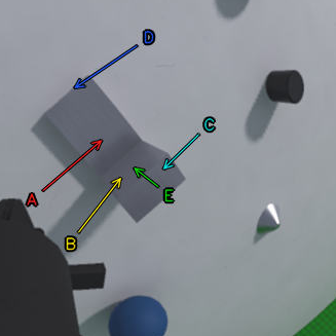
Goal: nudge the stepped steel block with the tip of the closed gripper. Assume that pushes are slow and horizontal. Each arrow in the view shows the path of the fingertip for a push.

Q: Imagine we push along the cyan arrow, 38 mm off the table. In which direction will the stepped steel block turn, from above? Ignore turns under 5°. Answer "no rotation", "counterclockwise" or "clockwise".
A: clockwise
